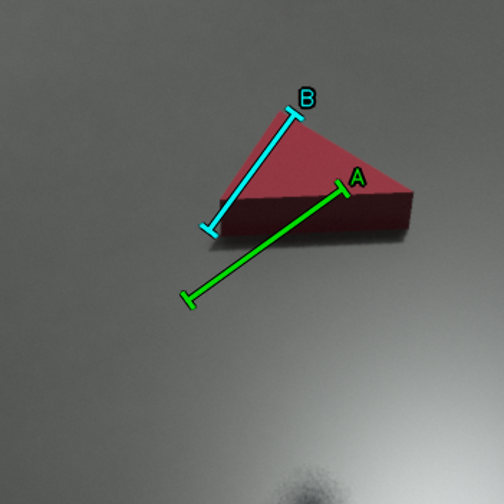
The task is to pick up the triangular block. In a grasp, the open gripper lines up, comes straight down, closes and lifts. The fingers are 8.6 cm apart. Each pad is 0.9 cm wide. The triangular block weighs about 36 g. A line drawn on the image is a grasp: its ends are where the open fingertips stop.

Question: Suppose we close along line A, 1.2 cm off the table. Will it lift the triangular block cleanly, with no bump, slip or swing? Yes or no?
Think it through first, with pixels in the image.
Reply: Open fingertips: [187, 300] and [342, 188]
Way in: a finger hits the triangular block at [334, 171].
Answer: No
